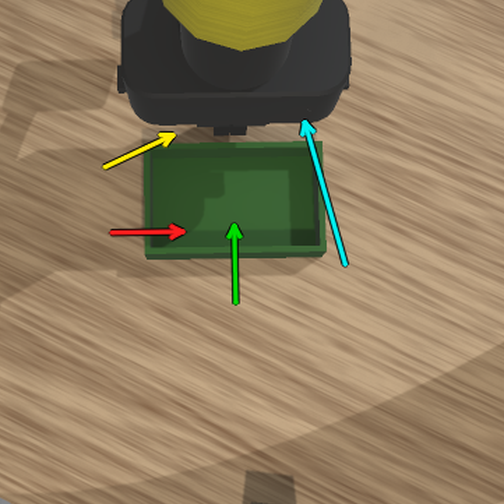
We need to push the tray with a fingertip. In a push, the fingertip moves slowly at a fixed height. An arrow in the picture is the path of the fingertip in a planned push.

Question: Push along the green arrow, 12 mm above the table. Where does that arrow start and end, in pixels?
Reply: From (235, 302) to (234, 225)

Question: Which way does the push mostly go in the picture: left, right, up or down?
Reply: up

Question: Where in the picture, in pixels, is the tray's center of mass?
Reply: (233, 202)

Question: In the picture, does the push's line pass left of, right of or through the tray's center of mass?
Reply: Through it

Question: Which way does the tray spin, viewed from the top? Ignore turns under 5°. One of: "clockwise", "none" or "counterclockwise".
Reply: none
